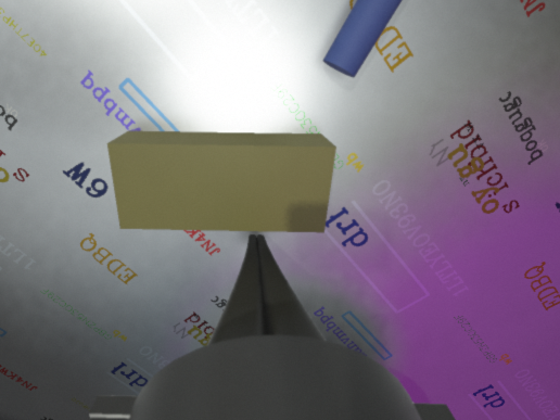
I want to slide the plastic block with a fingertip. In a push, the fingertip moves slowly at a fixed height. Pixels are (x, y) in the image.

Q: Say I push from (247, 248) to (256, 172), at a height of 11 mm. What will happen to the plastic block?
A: It slides, and turns counterclockwise by about 35° (seen from above).
